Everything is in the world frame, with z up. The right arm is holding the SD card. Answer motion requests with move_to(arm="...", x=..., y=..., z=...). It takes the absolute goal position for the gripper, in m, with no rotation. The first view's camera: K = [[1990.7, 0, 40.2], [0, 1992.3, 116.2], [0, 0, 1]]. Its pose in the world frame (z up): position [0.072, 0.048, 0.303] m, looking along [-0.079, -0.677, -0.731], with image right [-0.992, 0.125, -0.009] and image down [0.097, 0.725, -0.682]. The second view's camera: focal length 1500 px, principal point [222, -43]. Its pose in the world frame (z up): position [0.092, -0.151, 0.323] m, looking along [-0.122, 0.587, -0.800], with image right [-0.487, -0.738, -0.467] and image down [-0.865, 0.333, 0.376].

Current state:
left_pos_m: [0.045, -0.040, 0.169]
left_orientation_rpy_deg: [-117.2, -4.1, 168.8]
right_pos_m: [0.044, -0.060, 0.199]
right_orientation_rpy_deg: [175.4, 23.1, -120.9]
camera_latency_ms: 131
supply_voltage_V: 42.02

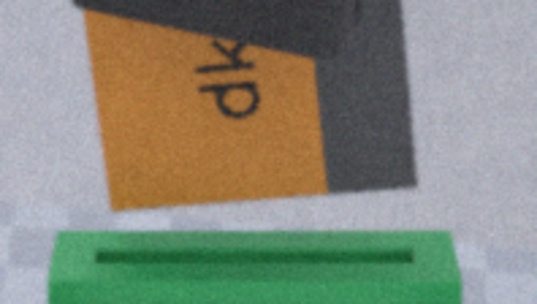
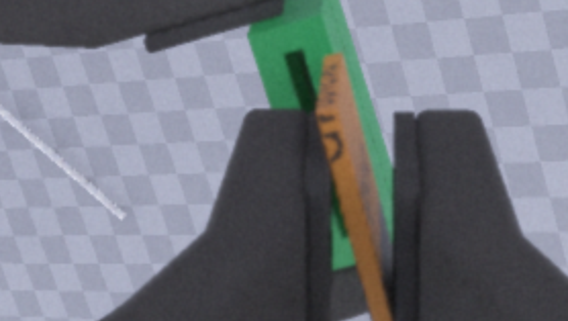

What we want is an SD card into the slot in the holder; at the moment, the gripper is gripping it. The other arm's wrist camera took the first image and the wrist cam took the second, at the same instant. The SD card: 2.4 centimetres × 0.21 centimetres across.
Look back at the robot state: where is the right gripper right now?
[0.044, -0.060, 0.199]
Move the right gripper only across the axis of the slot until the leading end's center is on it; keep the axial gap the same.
move_to(arm="right", x=0.046, y=-0.056, z=0.201)
